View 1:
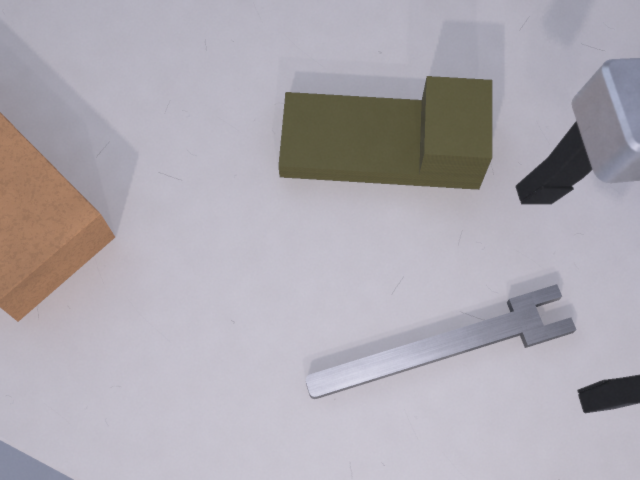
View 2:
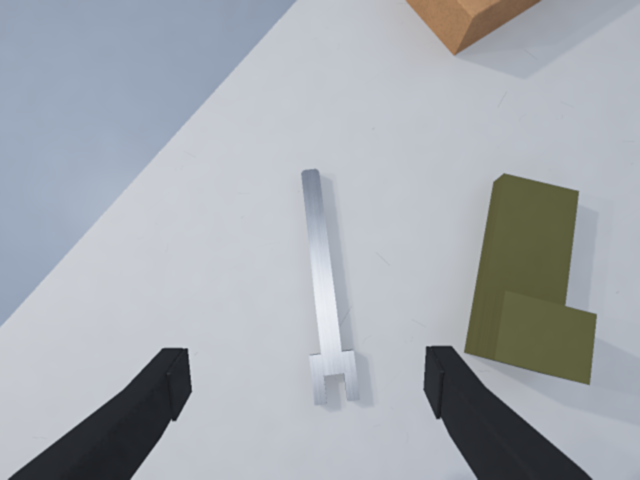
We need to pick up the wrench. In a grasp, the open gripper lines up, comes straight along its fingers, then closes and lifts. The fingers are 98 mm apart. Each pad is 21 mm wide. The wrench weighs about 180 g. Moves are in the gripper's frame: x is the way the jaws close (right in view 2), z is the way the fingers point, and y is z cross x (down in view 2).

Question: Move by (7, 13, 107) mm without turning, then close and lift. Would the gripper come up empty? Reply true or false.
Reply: false

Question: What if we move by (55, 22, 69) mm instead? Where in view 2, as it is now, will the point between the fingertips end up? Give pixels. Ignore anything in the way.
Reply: (401, 337)

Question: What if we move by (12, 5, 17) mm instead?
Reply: (333, 357)

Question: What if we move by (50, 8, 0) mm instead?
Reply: (425, 385)

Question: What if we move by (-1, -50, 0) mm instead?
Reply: (303, 252)
